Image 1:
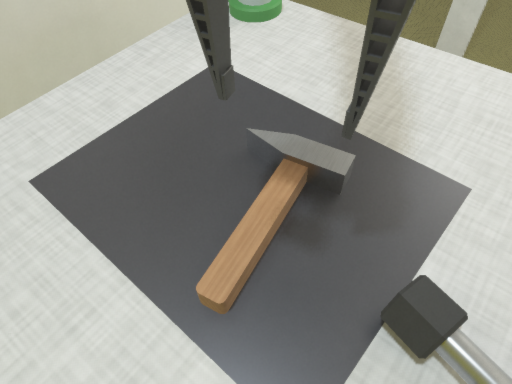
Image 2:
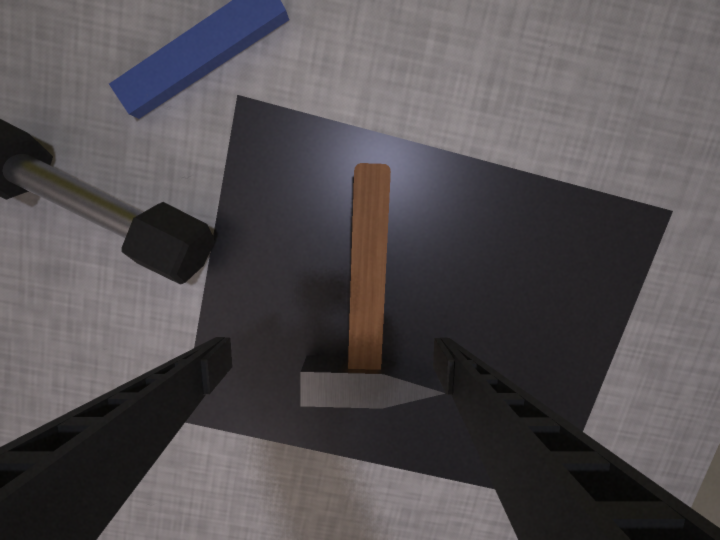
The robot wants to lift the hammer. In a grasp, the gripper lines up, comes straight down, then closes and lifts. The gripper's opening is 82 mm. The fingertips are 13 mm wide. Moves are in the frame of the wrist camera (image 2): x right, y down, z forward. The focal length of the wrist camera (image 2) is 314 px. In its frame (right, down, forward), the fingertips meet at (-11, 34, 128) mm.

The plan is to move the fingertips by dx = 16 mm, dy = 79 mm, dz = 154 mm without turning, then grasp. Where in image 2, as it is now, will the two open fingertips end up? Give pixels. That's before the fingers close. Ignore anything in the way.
(320, 395) and (411, 395)

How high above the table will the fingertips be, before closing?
11 mm

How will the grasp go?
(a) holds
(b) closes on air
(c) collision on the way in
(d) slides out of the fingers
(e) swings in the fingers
c
